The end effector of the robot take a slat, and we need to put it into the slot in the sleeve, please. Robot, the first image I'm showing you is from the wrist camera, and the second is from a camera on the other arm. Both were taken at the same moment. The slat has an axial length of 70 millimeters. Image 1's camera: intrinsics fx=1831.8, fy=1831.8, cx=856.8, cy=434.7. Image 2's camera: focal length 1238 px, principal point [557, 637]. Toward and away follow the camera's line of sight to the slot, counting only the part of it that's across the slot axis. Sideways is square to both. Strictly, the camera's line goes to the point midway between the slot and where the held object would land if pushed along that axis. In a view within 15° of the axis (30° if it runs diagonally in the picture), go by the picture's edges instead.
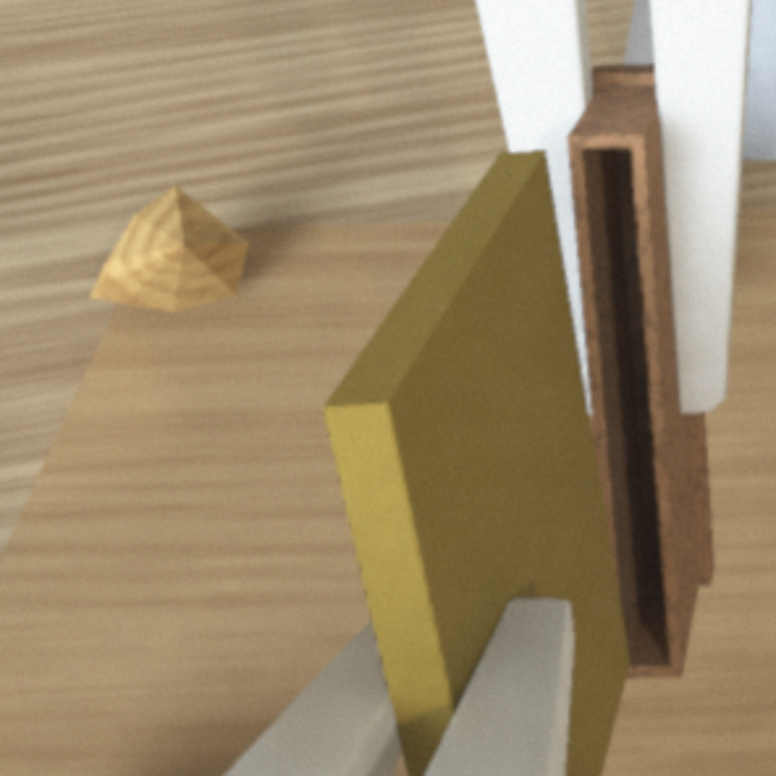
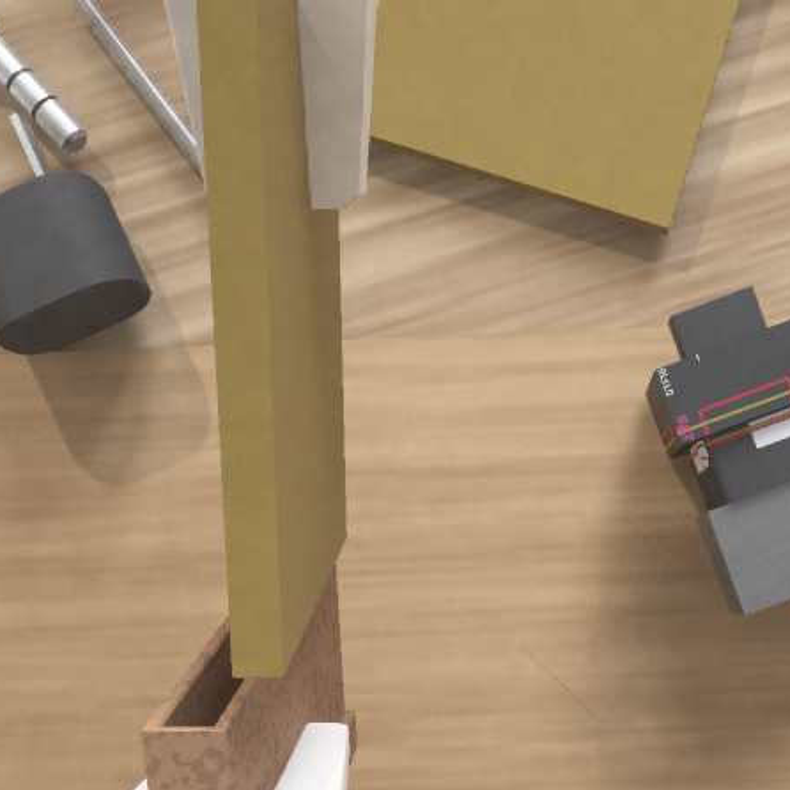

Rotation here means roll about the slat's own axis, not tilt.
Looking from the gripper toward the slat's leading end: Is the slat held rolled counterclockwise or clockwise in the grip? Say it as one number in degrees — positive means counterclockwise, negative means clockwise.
3

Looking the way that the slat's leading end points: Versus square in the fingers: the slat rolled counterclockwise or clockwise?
Counterclockwise

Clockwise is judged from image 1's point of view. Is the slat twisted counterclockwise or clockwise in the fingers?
Counterclockwise

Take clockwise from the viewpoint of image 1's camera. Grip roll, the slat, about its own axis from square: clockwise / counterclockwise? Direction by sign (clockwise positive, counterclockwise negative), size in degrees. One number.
-3
